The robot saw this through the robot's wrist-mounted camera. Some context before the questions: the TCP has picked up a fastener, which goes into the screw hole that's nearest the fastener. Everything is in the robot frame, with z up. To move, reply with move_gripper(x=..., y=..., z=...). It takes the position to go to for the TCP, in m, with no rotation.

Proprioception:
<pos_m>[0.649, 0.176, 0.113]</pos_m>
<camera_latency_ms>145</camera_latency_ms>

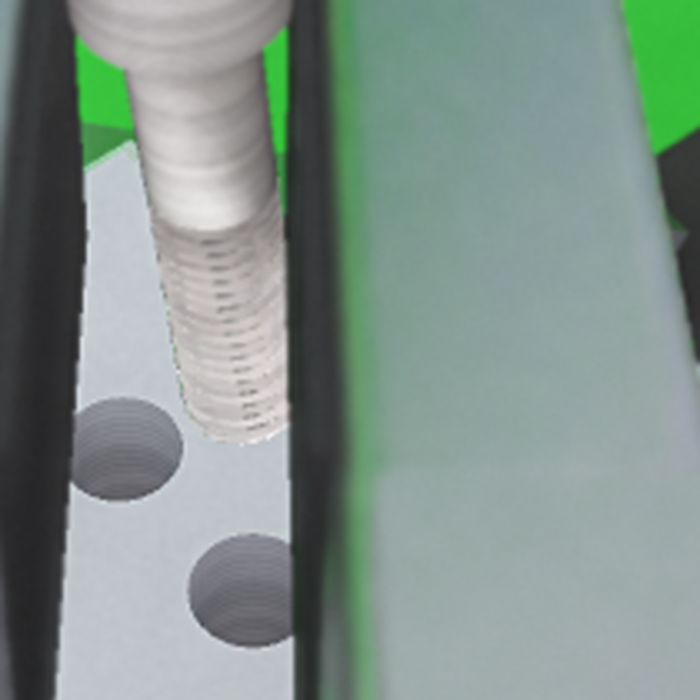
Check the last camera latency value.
145 ms
